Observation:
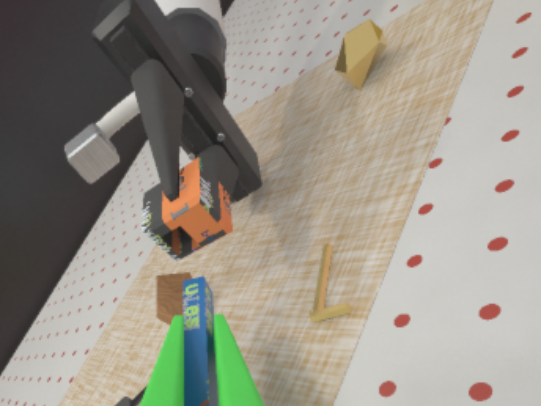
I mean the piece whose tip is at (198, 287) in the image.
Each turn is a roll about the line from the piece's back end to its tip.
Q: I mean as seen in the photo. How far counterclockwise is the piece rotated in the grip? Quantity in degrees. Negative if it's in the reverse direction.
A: 18
